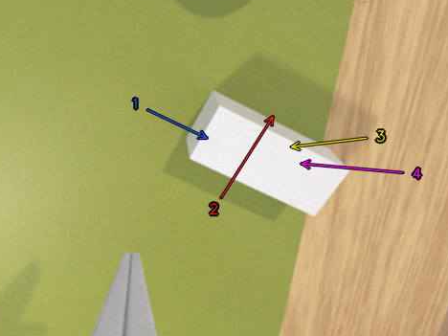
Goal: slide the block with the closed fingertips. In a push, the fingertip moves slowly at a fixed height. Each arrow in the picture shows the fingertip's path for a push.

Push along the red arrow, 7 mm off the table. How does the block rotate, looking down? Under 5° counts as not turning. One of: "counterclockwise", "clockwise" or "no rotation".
clockwise
